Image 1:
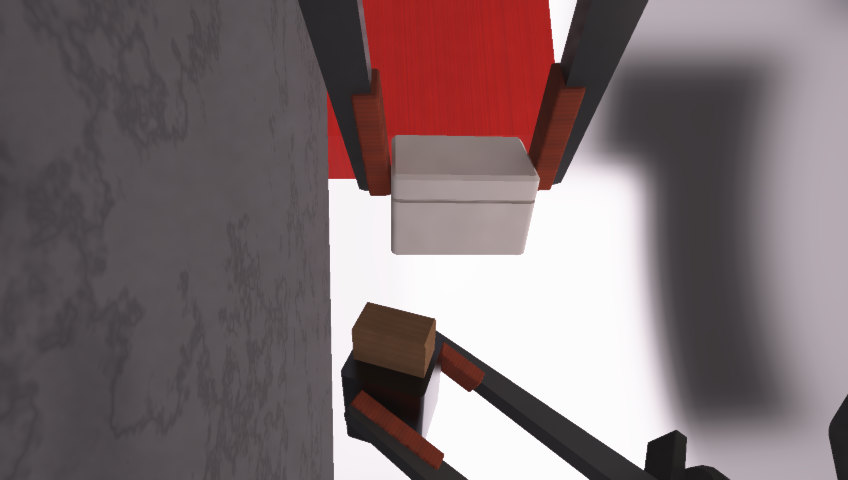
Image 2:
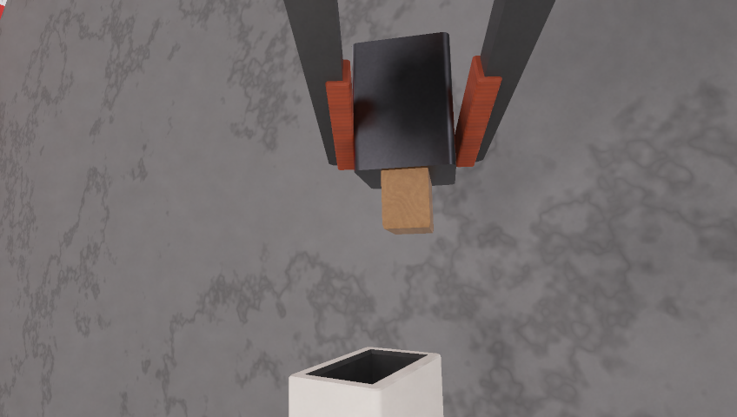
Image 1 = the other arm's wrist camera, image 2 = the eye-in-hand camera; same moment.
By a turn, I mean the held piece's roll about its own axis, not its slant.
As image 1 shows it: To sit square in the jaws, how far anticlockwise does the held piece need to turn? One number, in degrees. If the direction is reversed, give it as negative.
-10
